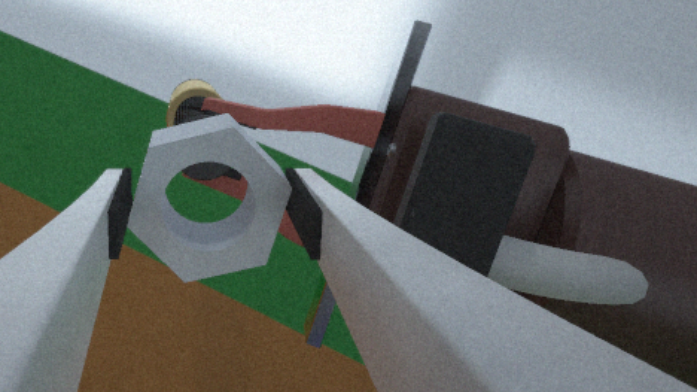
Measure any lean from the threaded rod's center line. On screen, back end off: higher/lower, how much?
Lower, 4°
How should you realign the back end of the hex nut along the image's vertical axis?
Tilt it up
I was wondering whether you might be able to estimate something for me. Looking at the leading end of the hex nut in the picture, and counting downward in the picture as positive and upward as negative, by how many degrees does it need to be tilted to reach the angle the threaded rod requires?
+4°
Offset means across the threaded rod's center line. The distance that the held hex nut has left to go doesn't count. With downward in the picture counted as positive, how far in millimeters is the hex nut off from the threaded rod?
+5.7 mm
